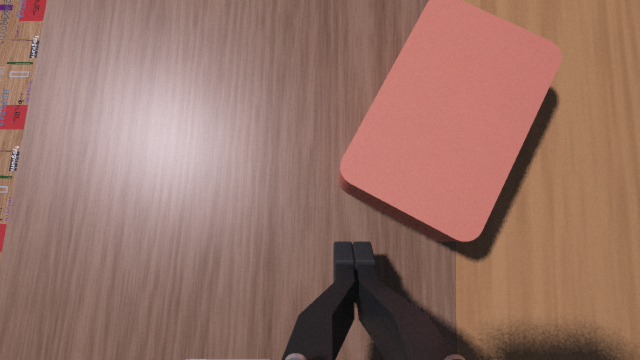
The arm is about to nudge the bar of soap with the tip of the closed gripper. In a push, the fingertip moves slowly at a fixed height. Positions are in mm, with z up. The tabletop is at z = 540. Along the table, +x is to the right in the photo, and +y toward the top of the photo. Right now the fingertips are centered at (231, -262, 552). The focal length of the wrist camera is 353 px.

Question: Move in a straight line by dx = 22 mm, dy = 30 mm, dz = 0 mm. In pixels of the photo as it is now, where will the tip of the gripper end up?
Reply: (402, 189)

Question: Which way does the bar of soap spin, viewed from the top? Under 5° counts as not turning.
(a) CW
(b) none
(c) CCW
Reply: b

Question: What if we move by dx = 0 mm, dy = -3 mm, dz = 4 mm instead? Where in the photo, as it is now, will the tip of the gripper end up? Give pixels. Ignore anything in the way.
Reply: (352, 268)

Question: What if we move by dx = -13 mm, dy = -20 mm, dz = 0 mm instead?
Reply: (322, 310)
